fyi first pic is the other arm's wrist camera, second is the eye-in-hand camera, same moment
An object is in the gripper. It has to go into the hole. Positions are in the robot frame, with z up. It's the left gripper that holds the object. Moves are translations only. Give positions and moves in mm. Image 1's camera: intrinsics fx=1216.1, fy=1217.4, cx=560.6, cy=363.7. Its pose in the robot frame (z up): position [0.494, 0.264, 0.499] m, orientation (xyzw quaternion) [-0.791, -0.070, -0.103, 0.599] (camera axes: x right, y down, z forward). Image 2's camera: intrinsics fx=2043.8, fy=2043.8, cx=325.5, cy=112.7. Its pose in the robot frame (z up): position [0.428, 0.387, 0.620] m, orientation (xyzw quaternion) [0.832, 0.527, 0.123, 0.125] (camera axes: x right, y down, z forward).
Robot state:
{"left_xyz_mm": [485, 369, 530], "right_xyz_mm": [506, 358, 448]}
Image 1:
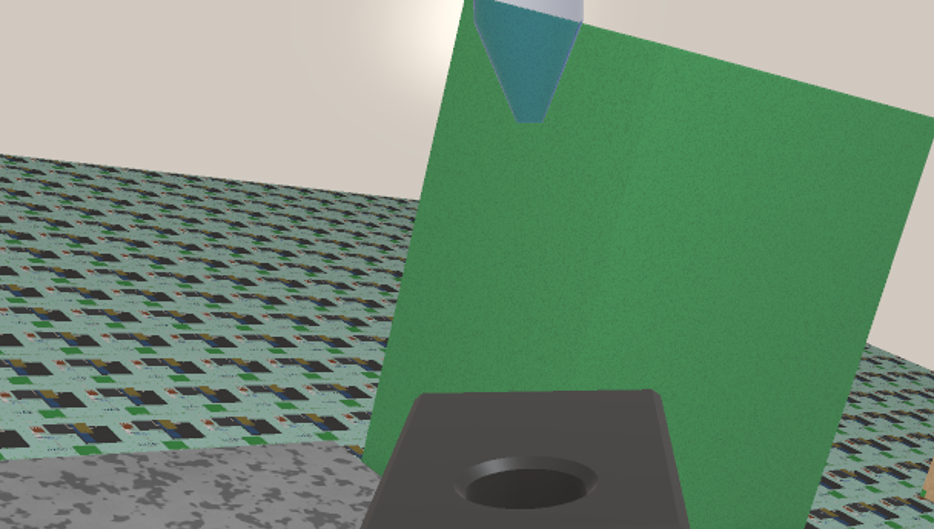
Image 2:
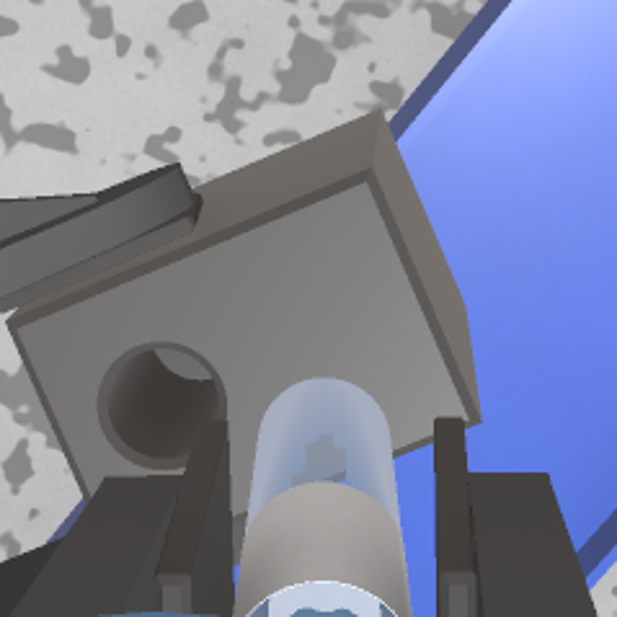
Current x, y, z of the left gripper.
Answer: [485, 369, 530]
